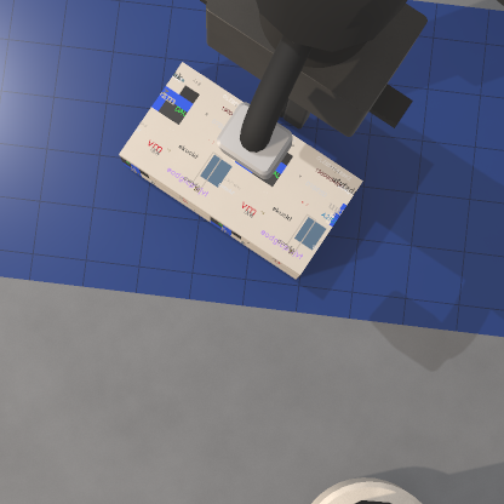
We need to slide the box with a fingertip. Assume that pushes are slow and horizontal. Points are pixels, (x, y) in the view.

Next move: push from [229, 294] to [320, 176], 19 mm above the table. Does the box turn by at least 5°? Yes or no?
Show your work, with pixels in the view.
In the view, it goes mostly up.
The center of mass is at [240, 172].
The push's line passes right of the center of mass.
Pushing up, right of the center of mass, turns it counterclockwise.
Answer: Yes
